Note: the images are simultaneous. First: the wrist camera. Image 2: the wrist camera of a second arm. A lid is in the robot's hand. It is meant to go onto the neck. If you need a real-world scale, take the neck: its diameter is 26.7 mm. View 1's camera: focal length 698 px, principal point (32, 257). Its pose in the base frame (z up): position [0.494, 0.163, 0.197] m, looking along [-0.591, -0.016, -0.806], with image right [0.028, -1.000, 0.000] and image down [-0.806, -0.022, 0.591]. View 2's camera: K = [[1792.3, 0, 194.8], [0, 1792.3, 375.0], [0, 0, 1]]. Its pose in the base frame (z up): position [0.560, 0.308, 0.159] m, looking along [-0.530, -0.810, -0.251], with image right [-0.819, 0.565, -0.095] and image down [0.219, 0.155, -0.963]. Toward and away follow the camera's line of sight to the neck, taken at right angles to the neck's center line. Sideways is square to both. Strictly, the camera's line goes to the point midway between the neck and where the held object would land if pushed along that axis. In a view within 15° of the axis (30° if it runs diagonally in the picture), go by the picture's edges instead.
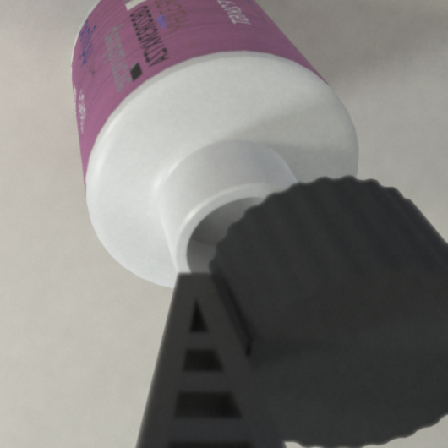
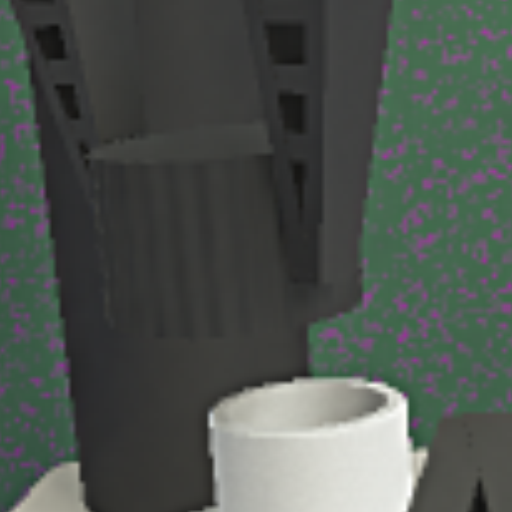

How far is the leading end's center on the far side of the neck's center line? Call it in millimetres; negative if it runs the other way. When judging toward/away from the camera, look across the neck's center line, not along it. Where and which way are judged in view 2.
1.7
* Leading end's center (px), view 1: (314, 269)
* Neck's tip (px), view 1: (246, 248)
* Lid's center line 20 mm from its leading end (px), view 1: (361, 356)
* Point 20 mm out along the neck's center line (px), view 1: (277, 320)
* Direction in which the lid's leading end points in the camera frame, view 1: [0.00, -0.59, 0.81]
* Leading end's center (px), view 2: (234, 307)
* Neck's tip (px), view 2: (306, 404)
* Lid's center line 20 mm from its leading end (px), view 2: (220, 158)
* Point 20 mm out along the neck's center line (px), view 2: (294, 259)
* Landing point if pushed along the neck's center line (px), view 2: (243, 406)
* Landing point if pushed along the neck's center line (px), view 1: (289, 221)
